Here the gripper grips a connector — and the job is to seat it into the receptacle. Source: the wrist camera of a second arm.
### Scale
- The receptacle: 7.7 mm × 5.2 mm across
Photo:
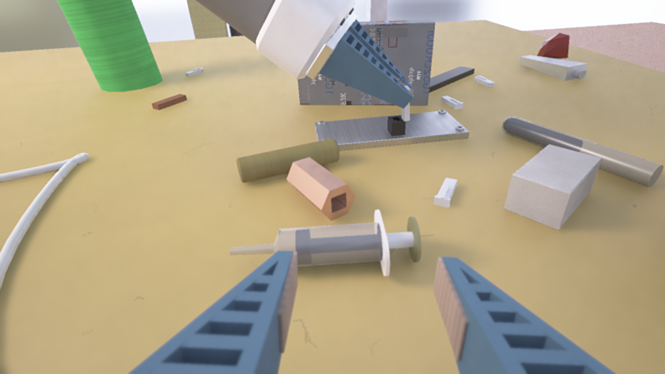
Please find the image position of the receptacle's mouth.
(396,119)
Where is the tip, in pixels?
(405,119)
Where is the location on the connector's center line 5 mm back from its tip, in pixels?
(405,113)
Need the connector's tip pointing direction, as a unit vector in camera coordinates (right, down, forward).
[0.13, 0.82, 0.56]
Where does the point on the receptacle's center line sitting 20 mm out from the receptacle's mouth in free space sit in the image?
(397,93)
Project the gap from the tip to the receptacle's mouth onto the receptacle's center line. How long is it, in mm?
0 mm
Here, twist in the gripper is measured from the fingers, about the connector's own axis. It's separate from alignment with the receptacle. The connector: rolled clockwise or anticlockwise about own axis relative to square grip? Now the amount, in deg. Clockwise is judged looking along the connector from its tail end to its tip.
Can't tell exactly from this view: probably between 1° anticlockwise and 51° anticlockwise. I'd look again from closer, or from another side.
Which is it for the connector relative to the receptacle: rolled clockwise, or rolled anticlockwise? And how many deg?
Hard to tell from this view: probably between 12° clockwise and 38° anticlockwise. I'd look again from closer, or from another side.
